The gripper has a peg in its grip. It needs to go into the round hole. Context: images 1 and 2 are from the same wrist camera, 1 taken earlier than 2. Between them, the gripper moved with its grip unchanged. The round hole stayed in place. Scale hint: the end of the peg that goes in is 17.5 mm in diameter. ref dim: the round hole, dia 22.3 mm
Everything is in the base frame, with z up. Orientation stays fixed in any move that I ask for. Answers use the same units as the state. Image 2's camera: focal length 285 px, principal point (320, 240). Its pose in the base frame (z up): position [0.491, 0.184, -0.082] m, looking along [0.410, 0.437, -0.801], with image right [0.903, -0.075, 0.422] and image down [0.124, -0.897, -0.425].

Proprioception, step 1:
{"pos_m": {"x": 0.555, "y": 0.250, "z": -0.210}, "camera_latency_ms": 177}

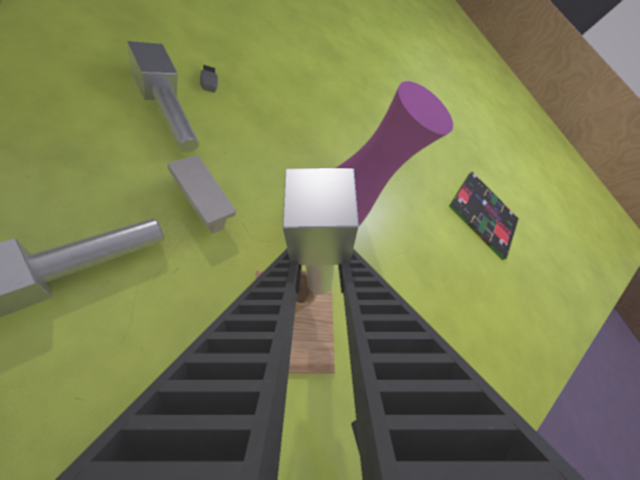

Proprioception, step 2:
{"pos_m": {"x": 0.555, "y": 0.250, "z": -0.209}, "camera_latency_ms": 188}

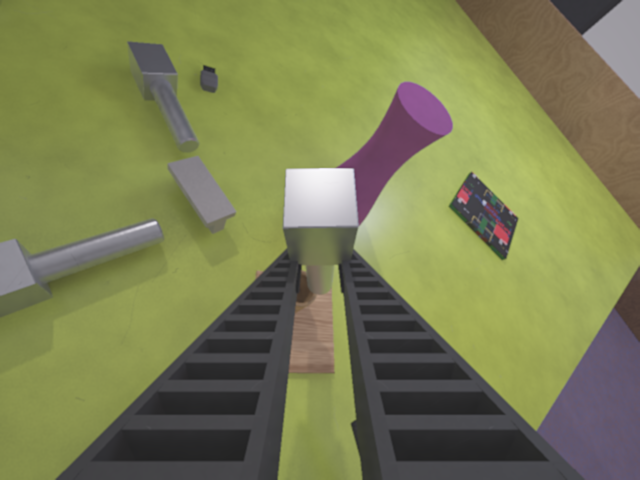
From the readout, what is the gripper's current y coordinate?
0.250
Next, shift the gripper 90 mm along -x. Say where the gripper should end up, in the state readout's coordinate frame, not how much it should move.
{"x": 0.465, "y": 0.250, "z": -0.209}
